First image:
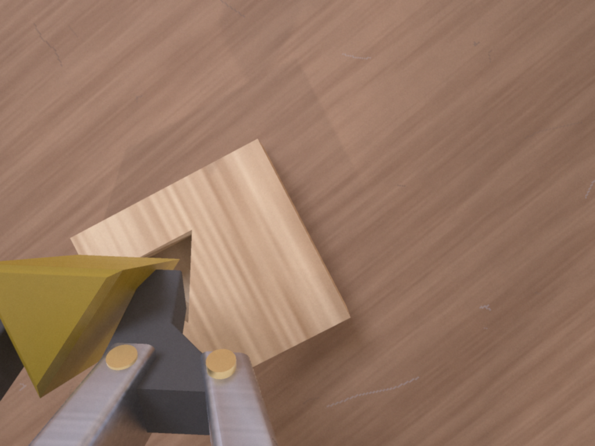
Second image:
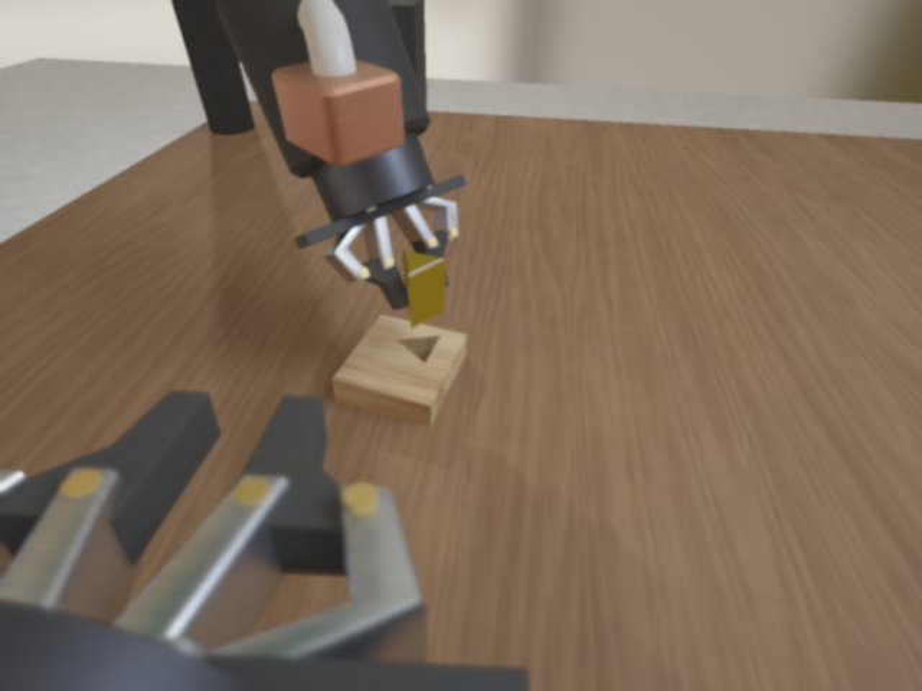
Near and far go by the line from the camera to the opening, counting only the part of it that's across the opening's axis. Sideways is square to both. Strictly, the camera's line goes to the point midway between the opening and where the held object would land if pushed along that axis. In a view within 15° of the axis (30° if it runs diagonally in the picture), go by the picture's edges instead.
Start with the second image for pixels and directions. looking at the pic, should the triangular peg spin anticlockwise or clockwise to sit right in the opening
anticlockwise

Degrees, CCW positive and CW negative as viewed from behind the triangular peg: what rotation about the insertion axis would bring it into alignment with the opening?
30°

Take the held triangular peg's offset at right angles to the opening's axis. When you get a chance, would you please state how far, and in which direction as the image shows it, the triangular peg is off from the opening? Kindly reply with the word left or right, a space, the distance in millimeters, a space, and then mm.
right 1 mm

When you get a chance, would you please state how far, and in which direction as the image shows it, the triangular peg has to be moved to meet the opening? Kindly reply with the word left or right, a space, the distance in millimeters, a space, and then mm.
left 1 mm

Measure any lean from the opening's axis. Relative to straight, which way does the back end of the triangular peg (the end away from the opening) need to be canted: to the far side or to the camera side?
Far side
